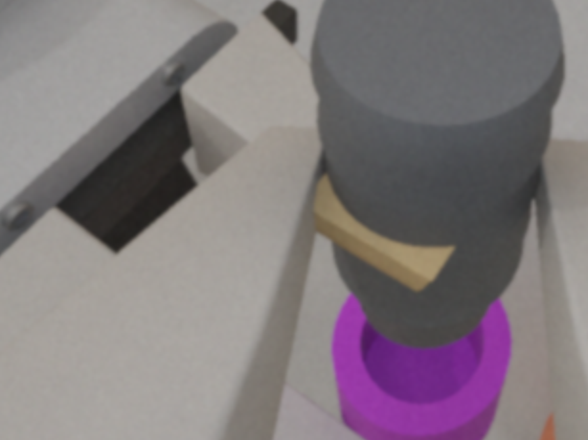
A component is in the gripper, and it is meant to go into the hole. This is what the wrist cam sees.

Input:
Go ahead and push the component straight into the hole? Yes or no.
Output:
Yes. It's lined up and straight, so slide it straight in.
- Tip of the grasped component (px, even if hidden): [426, 282]
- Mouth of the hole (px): [422, 339]
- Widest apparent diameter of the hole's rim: 125 px
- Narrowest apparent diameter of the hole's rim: 121 px
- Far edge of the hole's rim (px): [426, 281]
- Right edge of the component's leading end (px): [491, 284]
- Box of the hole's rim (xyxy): [360, 281, 483, 403]
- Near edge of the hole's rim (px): [418, 404]
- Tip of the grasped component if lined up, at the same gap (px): [426, 282]
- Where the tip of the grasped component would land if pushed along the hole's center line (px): [422, 339]
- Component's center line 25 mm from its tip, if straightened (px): [431, 187]
